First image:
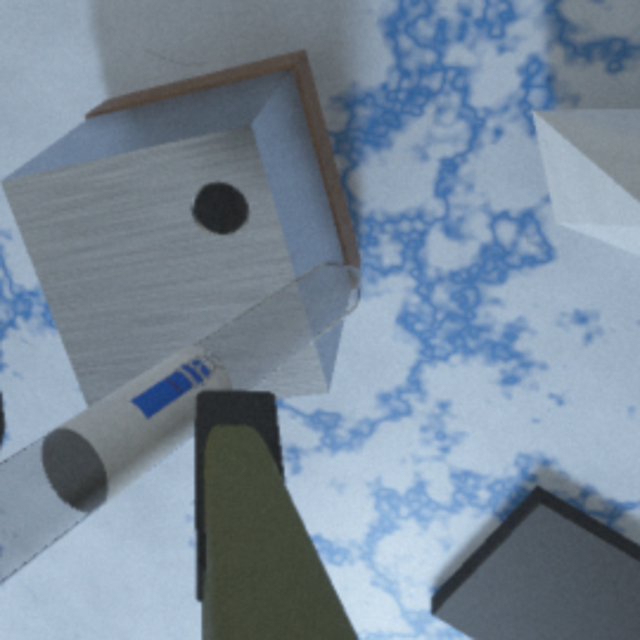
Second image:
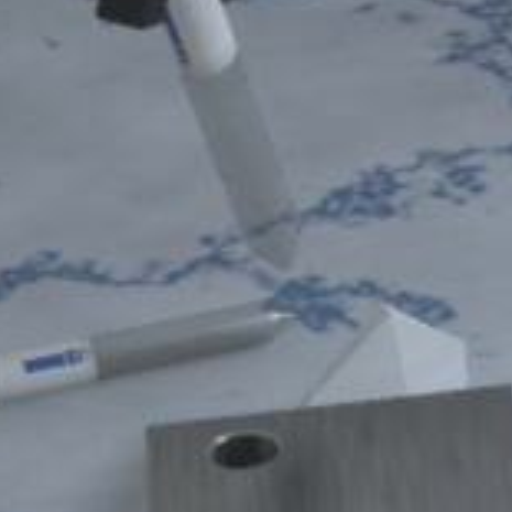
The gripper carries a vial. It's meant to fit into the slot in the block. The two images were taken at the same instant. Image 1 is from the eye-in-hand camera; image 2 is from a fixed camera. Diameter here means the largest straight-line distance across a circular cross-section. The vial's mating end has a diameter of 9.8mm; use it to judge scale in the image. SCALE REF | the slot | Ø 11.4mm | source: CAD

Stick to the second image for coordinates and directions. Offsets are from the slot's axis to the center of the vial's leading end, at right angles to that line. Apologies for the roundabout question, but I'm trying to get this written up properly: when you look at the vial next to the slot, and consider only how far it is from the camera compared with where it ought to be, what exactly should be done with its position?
Move it closer to the camera
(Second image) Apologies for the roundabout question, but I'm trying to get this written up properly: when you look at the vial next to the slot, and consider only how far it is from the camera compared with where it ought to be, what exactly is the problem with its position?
It's too far from the camera
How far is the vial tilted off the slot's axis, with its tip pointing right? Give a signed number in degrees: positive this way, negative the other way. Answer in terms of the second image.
+11
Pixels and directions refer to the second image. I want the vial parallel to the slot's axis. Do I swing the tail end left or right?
Right
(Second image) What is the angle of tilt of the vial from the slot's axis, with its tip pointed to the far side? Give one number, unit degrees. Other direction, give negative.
+18
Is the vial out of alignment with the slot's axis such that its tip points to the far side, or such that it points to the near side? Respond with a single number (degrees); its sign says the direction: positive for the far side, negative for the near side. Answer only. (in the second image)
+18
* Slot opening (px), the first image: (219, 210)
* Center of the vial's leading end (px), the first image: (355, 274)
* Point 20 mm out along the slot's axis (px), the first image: (194, 250)
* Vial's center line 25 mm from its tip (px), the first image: (287, 321)
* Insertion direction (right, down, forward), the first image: [0.25, -0.35, 0.90]
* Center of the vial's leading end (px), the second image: (286, 266)
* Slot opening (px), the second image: (244, 449)
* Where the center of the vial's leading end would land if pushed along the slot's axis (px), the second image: (296, 361)
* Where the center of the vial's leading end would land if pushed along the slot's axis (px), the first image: (364, 233)
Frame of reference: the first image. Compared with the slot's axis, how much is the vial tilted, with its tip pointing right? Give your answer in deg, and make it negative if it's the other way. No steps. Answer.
+21
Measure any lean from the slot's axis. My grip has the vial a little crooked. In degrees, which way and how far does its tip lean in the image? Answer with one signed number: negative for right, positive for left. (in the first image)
-21°
